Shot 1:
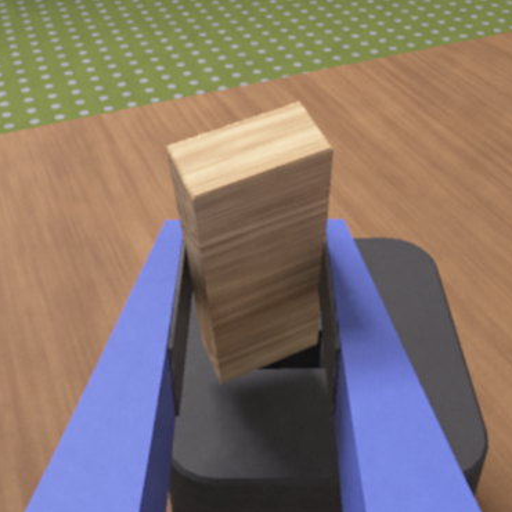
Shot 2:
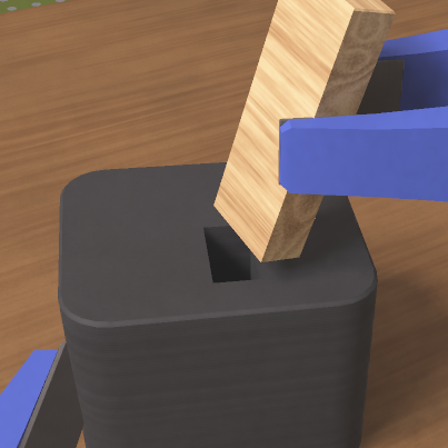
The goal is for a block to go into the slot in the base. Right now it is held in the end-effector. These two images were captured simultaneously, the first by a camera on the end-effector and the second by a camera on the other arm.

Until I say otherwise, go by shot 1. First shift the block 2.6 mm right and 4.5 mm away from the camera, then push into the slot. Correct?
Not yet. Tilt the block's top 17 degrees away from the camera, pivoting on its bottom. Roll it 24 degrees clockwise, as seen from its top. Then make that move, and push it straight in.
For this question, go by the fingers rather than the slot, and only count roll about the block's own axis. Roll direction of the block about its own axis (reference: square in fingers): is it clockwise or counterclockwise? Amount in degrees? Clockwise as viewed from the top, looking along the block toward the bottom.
Counterclockwise, 24 degrees
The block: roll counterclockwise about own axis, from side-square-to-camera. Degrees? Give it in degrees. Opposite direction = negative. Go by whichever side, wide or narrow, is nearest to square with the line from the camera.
21
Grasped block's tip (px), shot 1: [259, 342]
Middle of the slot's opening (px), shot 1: [273, 349]
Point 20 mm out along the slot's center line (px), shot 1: [273, 268]
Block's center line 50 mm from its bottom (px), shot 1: [249, 158]
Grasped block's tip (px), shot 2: [255, 232]
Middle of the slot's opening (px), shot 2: [232, 252]
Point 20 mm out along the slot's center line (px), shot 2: [230, 168]
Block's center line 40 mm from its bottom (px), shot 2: [320, 50]
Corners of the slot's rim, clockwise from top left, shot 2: [203, 227], [250, 224], [263, 278], [213, 283]
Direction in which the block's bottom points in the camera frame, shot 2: [-0.34, 0.73, 0.59]
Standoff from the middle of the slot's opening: 6.5 mm
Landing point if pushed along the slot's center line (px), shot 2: [255, 258]
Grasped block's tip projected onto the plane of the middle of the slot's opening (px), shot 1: [259, 367]
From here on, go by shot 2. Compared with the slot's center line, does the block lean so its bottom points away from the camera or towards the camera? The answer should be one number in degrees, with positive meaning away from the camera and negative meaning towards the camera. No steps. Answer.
-1
